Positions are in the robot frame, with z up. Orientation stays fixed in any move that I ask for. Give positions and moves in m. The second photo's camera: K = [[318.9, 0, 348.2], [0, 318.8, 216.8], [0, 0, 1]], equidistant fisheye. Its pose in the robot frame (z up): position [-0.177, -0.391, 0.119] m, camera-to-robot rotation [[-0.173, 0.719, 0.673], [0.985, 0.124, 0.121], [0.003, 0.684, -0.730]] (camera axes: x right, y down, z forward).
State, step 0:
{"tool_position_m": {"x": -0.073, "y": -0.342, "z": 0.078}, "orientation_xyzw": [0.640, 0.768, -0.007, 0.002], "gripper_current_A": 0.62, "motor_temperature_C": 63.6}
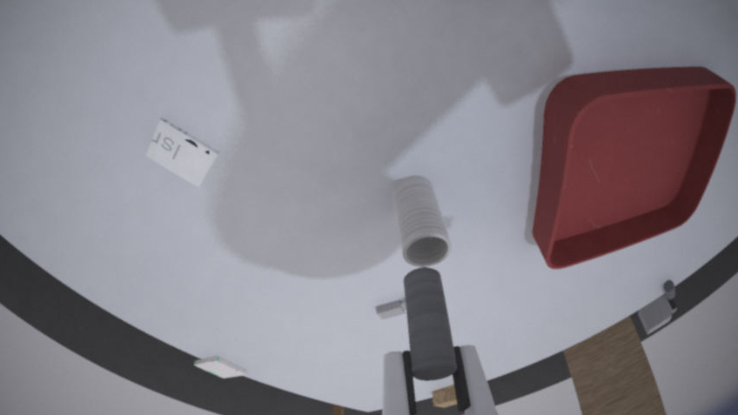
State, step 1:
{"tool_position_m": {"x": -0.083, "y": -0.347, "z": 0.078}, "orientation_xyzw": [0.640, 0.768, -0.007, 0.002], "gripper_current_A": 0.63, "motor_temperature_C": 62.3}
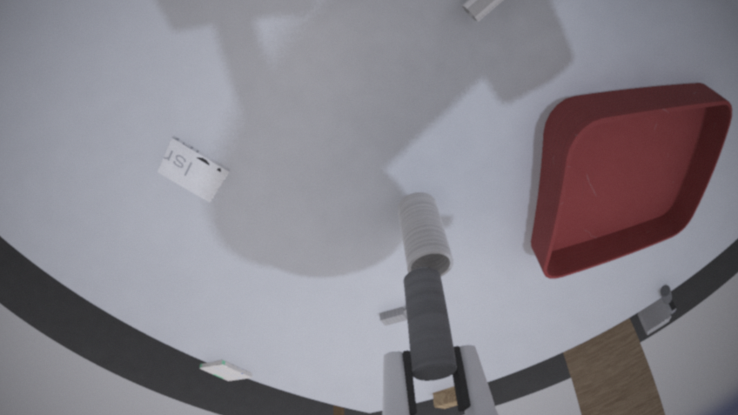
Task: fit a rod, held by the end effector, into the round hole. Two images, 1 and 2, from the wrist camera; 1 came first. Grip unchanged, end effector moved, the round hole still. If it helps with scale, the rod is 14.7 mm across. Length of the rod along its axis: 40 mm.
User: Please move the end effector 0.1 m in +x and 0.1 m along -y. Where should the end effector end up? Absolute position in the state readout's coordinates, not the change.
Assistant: {"x": 0.017, "y": -0.447, "z": 0.078}
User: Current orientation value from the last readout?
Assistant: [0.640, 0.768, -0.007, 0.002]
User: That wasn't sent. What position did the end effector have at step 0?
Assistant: {"x": -0.073, "y": -0.342, "z": 0.078}
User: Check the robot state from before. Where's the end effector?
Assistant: {"x": -0.083, "y": -0.347, "z": 0.078}
